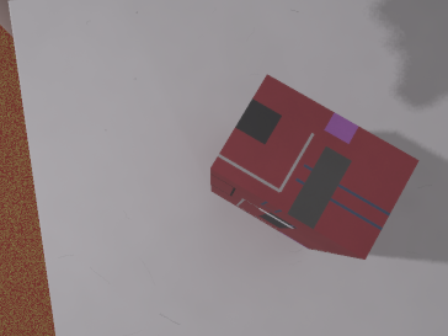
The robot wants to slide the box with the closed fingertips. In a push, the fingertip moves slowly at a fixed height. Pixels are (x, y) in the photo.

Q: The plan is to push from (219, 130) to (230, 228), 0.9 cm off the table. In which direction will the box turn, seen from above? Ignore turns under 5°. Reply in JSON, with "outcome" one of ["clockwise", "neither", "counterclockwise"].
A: {"outcome": "counterclockwise"}
